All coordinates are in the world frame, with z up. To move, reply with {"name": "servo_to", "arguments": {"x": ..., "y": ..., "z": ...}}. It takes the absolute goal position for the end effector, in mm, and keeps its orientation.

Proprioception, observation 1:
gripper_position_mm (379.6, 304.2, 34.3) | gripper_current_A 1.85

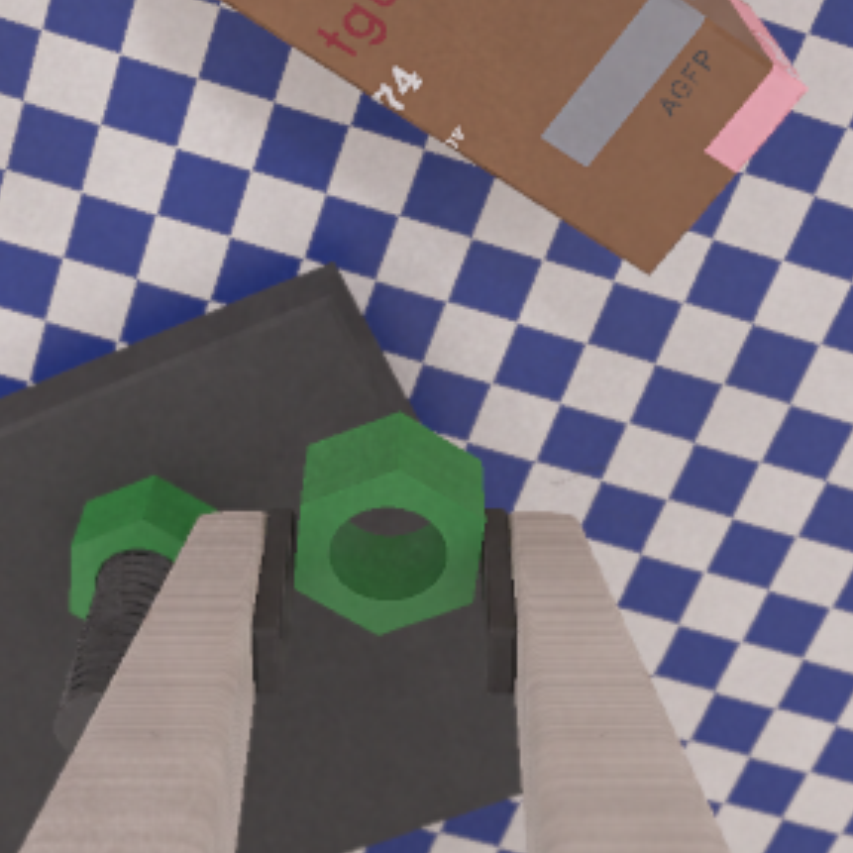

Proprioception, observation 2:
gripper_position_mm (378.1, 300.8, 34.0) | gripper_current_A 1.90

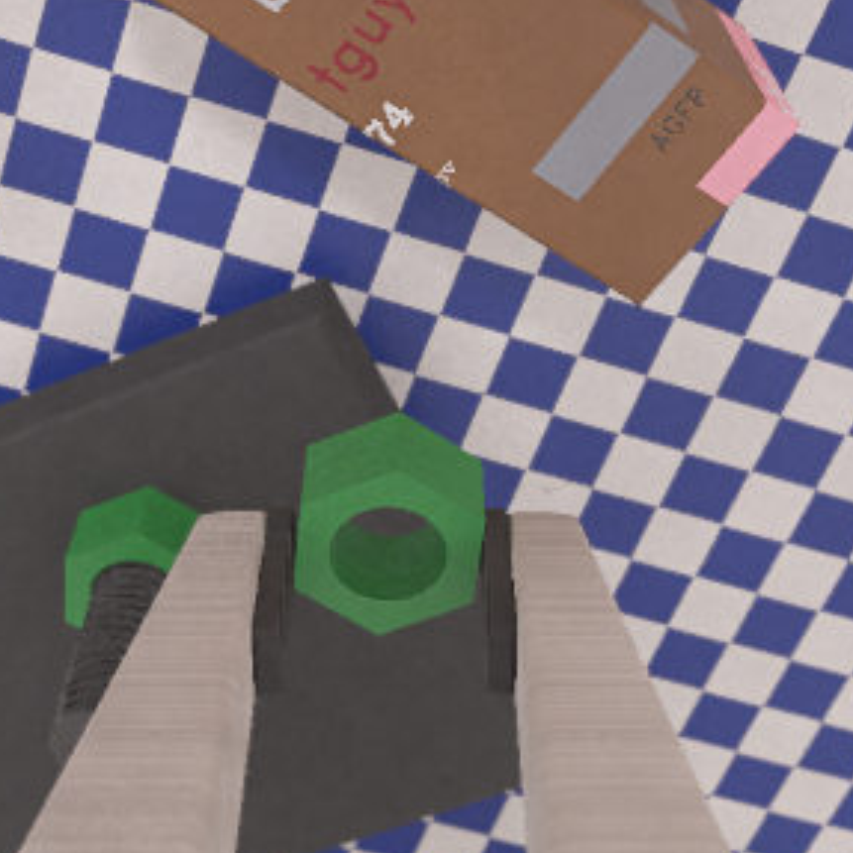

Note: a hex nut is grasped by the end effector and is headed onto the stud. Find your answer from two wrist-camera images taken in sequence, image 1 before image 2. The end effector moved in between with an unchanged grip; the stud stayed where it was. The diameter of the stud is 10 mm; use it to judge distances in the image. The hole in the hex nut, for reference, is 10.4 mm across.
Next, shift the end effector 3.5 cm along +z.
{"name": "servo_to", "arguments": {"x": 378.1, "y": 300.8, "z": 69.0}}
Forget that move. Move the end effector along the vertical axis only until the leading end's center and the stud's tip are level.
{"name": "servo_to", "arguments": {"x": 378.1, "y": 300.8, "z": 33.9}}
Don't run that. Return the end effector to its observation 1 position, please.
{"name": "servo_to", "arguments": {"x": 379.6, "y": 304.2, "z": 34.3}}
